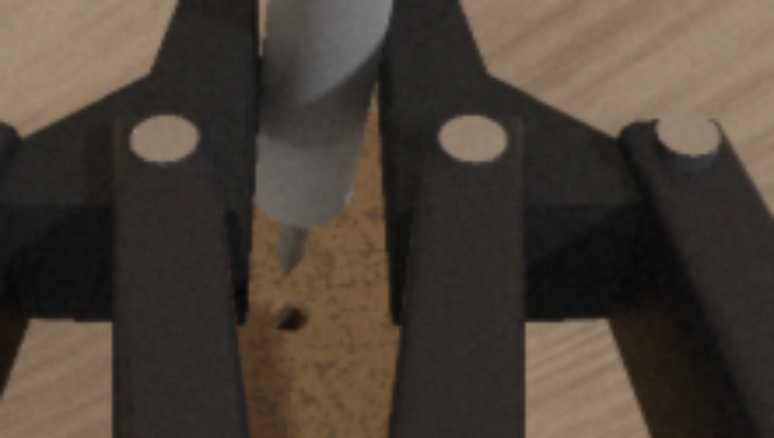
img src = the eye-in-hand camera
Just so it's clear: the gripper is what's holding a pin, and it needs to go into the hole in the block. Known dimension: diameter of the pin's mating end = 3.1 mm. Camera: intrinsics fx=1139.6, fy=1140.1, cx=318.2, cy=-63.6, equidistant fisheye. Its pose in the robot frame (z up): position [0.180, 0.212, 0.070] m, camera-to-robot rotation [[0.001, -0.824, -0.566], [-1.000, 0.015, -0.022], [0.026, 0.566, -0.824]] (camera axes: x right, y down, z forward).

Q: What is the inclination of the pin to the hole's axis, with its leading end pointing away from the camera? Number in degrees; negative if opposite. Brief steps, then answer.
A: If it were straight, the pin would be seen about 39° from end-on
It's seen about 31° from end-on
Its rear end leans 39 - 31 = 8° nearer to the camera, so its leading end points further from the camera
=> 8

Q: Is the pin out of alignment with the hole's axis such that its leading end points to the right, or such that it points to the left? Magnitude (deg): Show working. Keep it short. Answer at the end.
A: Leading end at [286, 274]
30 mm back along its center line: [314, 100]
If it were straight, that would be at [280, 65]
The difference has a component of 32.1 px to the right
At about 11.31 px/mm, that's 32.1 / 11.31 = 2.8 mm
Its rear end leans asin(2.8 / 30) = 5° that way, so its leading end points to the left
=> 5 degrees left

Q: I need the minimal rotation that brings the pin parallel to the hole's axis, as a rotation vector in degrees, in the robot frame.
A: [0, 8, 6]

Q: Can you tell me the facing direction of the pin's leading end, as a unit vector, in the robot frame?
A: [-0.99, 0.10, -0.14]

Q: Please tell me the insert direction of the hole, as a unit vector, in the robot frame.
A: [-1.00, 0.00, 0.00]
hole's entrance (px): [288, 315]
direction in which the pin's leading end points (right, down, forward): [-0.10, 0.74, 0.67]
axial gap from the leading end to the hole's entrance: 7.4 mm
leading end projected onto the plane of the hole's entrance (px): [288, 315]
